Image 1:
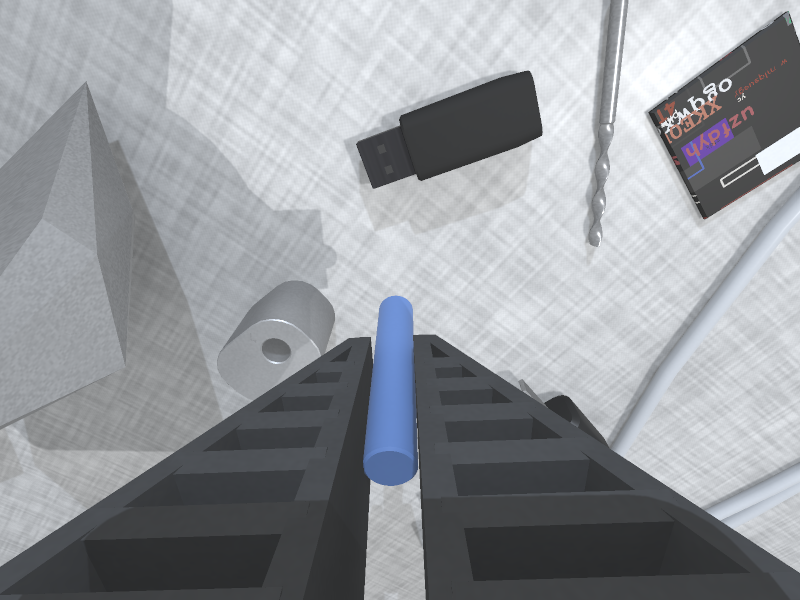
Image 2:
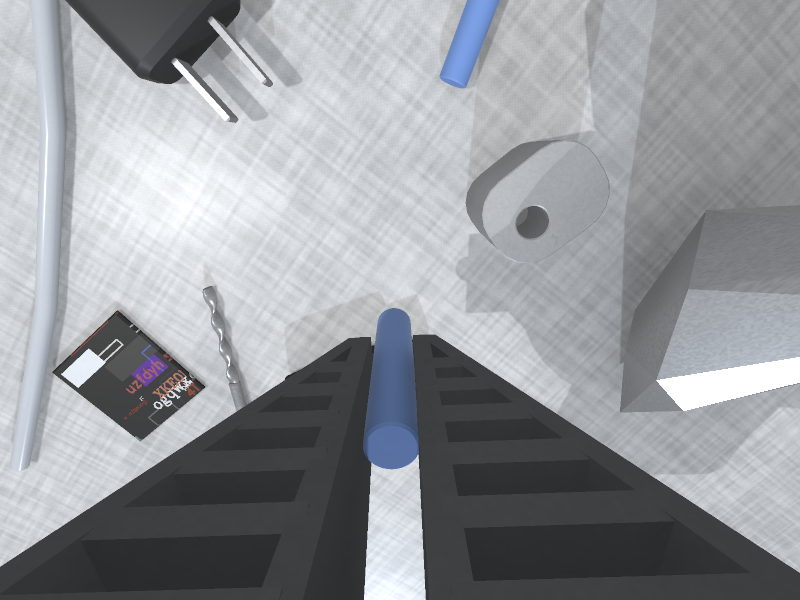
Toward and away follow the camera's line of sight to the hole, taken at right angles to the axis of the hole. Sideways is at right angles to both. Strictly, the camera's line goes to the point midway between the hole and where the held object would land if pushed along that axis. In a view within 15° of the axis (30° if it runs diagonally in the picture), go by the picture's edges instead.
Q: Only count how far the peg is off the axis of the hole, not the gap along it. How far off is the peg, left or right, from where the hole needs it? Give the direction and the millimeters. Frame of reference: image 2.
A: 39 mm left
